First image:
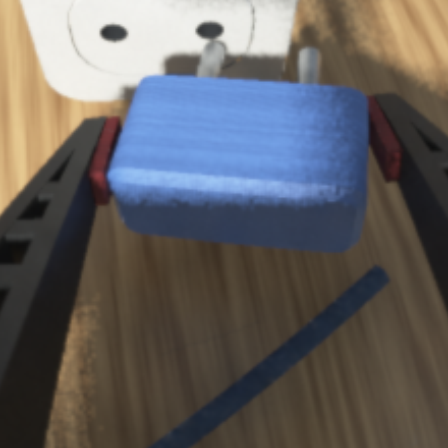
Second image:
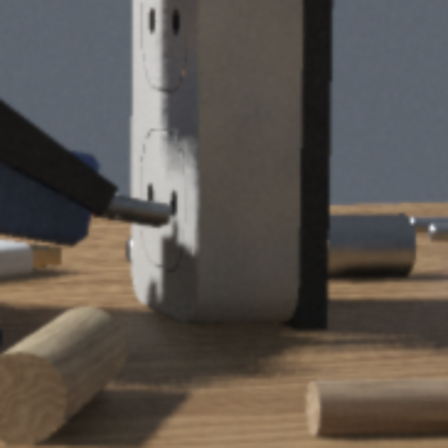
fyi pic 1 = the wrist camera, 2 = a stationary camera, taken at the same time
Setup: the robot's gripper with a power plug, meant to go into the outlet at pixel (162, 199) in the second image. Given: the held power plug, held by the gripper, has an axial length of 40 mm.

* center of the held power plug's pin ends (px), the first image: [262, 51]
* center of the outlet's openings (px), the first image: [161, 31]
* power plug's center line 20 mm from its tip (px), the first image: [249, 126]
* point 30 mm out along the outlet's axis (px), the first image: [162, 166]
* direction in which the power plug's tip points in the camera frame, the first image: [0.17, -0.75, 0.64]
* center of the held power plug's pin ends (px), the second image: [167, 217]
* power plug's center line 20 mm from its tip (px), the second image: [70, 200]
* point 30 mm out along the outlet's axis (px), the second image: [22, 201]
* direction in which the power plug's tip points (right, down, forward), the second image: [0.99, 0.17, 0.03]
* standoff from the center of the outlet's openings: 4 mm
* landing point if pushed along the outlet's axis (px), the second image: [187, 216]
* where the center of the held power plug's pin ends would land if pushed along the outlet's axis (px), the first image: [260, 35]
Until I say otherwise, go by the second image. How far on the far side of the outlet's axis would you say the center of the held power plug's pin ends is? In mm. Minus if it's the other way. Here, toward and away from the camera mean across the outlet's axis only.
-19
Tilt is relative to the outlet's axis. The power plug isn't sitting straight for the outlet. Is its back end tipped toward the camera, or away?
Away
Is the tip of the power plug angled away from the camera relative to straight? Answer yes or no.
no
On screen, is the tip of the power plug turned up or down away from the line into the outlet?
down
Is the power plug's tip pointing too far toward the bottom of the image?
Yes
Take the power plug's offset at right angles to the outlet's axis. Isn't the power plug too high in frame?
No
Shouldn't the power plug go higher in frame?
Yes
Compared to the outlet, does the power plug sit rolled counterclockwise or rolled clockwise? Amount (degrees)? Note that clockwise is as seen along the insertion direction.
6° counterclockwise
